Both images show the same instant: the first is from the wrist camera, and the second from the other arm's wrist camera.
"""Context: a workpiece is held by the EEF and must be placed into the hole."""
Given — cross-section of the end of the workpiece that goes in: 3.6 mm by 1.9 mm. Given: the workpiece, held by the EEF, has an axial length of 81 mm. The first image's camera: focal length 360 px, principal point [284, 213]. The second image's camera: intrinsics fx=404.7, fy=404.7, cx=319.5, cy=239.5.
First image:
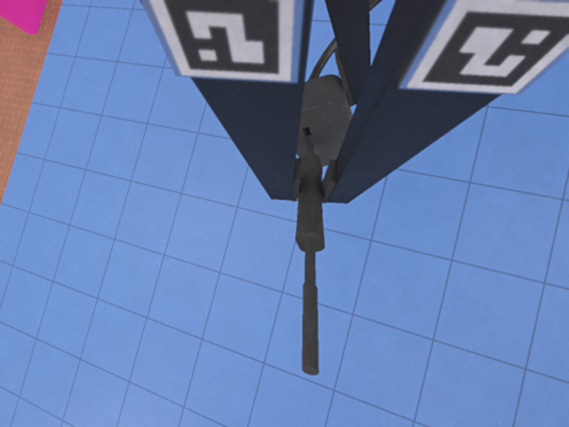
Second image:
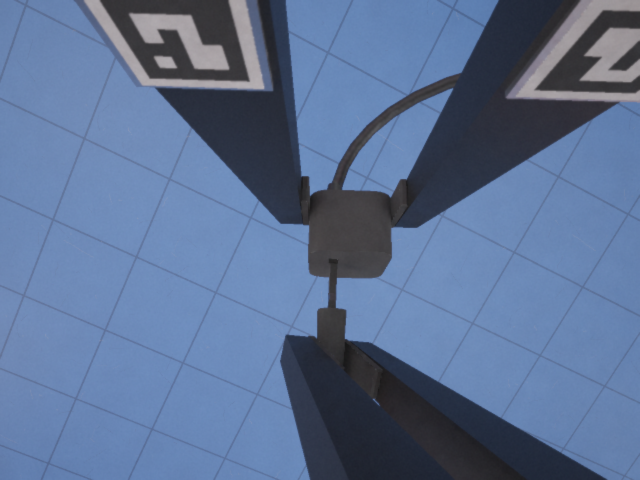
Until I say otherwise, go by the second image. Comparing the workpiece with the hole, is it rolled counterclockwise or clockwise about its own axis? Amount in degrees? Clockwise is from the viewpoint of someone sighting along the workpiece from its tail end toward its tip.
Hard to tell from this view: somewhere between 11° clockwise and 18° counterclockwise. A closer look or another angle would help.
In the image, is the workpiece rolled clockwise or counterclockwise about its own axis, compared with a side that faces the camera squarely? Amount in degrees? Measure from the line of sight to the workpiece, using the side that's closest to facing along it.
Unclear from this view: probably between 21° clockwise and 16° counterclockwise. A closer look or another angle would help.
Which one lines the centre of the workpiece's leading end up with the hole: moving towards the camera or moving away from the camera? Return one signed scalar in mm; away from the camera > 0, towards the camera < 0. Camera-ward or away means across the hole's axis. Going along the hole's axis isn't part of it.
-3
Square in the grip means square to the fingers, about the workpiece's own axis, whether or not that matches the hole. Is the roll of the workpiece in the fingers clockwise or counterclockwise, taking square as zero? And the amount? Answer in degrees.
Hard to tell from this view: probably between 14° counterclockwise and 43° counterclockwise. A closer look or another angle would help.
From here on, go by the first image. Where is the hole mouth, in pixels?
[307, 132]
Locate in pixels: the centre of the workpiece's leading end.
[310, 139]
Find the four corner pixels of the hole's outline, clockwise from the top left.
[302, 128], [308, 127], [312, 135], [305, 137]
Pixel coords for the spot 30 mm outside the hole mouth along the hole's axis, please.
[308, 194]
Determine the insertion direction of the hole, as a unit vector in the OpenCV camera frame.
[0.03, -0.78, 0.62]
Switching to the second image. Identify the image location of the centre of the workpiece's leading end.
[333, 264]
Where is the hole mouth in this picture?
[333, 261]
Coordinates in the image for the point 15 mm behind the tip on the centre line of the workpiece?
[331, 317]
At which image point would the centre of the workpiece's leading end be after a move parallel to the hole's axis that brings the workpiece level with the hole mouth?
[333, 264]
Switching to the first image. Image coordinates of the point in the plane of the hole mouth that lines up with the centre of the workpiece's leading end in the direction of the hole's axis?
[310, 138]
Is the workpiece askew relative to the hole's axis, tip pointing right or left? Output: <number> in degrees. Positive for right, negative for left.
+1
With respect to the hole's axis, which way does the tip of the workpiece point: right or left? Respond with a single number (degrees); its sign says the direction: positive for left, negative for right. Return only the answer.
-1
